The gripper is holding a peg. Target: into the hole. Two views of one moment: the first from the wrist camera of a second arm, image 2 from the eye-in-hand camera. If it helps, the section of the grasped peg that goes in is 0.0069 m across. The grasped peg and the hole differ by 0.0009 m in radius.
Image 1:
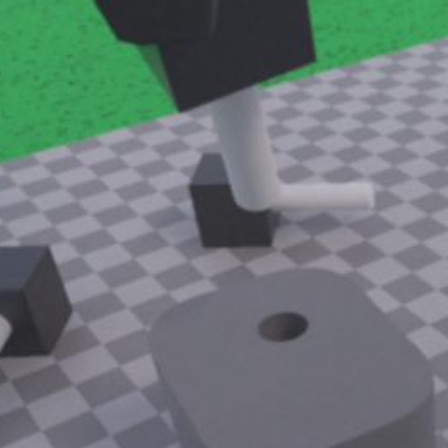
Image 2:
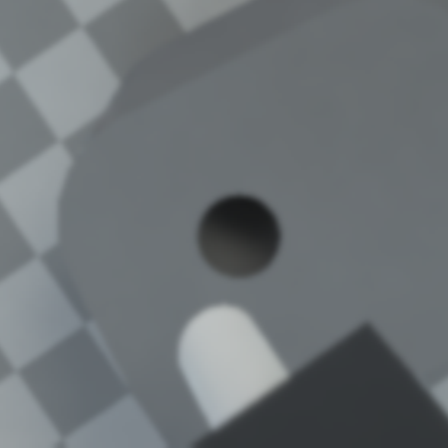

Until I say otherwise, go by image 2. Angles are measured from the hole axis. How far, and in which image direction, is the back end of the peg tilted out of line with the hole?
19° to the right
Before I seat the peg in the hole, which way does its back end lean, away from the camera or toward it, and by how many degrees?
Toward the camera, by 5 degrees.
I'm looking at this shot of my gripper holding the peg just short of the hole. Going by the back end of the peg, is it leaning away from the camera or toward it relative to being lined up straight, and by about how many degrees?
Toward the camera, 5°
